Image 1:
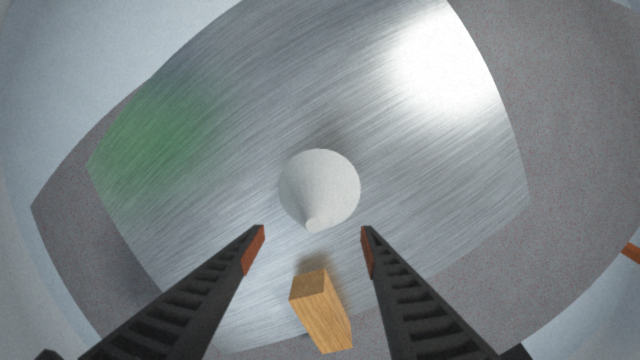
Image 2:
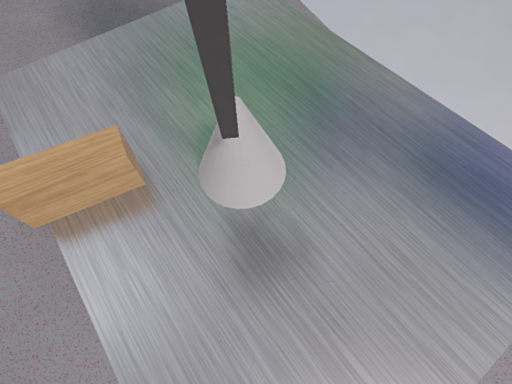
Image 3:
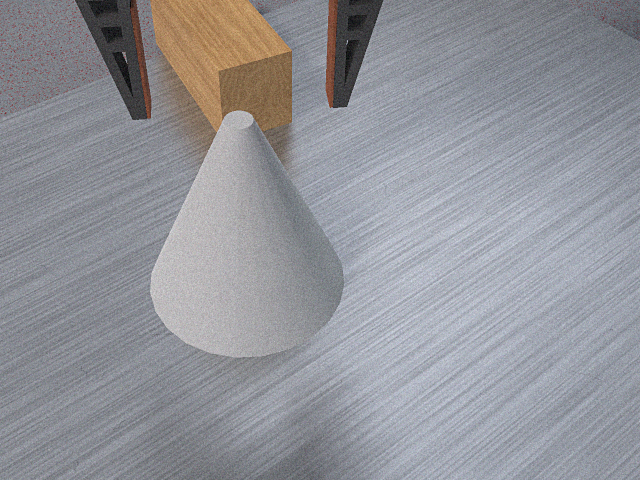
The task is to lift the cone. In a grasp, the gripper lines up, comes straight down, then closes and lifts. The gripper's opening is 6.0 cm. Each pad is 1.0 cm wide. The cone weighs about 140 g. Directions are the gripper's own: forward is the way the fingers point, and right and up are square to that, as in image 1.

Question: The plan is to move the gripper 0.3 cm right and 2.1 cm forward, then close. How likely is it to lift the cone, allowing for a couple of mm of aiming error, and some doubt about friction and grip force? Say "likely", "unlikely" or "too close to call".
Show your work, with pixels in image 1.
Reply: Open fingertips: [276, 220] and [361, 221]
Their height above the table: 6.6 cm
Way in: clear.
The fingers overlap it by 1.7 cm from their tips.
Width at the pads: 2.3 cm
Once gripped, the pads press on it about 25° from head-on.
Weight: about 140 g
Center of mass: [317, 197], 0.4 cm horizontally from the middle of where it's gripped
The pads can hold that.
Answer: likely

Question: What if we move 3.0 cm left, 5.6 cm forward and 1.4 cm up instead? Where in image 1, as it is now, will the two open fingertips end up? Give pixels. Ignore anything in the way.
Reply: [246, 188] and [316, 188]

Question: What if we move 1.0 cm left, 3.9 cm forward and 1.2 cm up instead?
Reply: [263, 196] and [341, 196]

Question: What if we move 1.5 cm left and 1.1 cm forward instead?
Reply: [247, 224] and [335, 226]

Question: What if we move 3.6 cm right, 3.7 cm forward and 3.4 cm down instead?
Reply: [322, 250] and [394, 249]
